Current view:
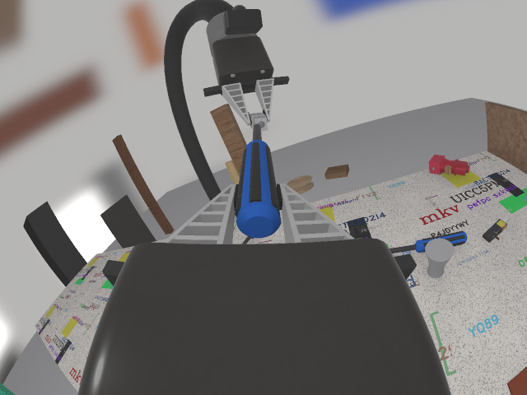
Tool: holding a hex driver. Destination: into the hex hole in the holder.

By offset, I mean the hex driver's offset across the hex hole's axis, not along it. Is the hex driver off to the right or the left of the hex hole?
It's off to the left.

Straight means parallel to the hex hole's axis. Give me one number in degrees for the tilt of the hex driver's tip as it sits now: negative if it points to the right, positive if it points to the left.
-11°

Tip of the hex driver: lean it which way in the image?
Left

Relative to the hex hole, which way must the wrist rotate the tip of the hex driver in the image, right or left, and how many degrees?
Left, 11 degrees
